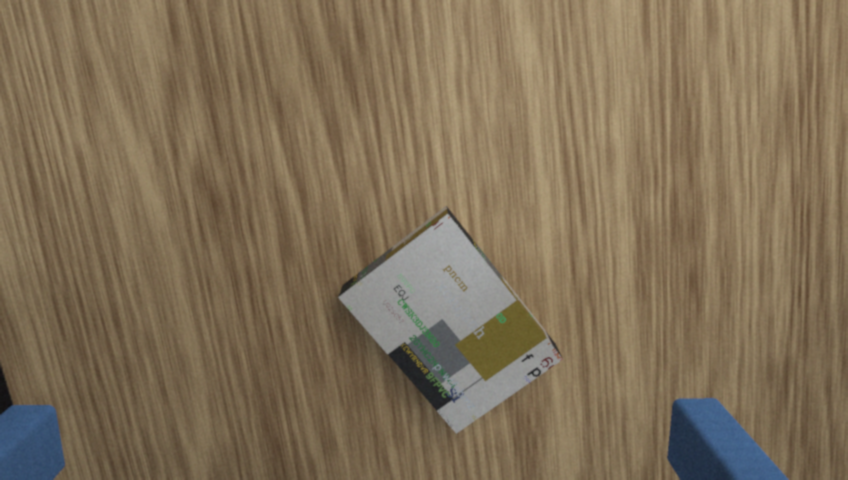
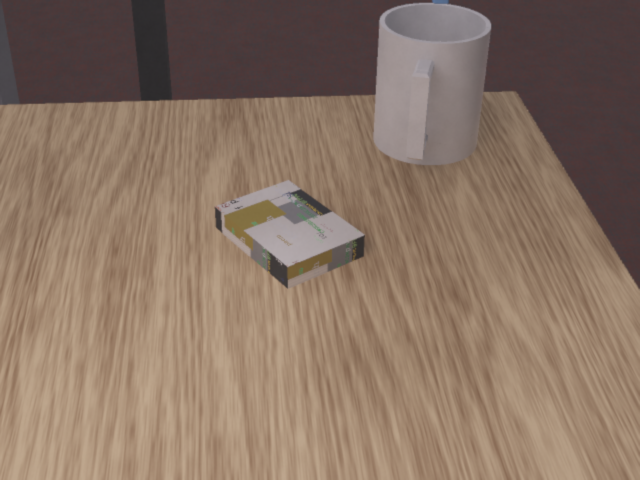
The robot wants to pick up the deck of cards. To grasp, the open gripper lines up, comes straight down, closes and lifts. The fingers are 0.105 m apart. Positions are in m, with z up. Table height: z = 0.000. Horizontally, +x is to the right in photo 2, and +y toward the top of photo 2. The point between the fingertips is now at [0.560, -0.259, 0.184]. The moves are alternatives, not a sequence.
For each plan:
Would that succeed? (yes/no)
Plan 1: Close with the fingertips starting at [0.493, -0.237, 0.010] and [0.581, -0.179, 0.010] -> yes
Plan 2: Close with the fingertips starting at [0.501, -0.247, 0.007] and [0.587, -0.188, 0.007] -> yes
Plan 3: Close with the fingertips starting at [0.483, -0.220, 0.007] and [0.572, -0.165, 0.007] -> yes
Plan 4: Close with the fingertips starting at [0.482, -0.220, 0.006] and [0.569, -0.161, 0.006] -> yes
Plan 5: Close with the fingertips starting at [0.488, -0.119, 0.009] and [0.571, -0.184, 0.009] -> no
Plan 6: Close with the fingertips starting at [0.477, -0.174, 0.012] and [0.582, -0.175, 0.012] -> no
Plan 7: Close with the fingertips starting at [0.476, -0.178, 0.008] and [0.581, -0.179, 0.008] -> no
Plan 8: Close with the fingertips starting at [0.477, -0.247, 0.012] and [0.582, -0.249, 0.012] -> no
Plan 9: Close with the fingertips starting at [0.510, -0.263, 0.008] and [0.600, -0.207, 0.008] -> yes
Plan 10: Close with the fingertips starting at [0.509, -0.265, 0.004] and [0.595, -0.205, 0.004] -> yes
